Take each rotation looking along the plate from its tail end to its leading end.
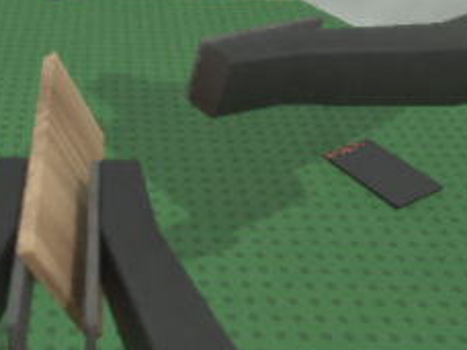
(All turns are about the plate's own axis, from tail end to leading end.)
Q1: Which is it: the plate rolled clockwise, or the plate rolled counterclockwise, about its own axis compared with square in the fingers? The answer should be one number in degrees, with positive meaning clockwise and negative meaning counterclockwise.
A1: -27

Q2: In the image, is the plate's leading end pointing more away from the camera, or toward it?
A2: away
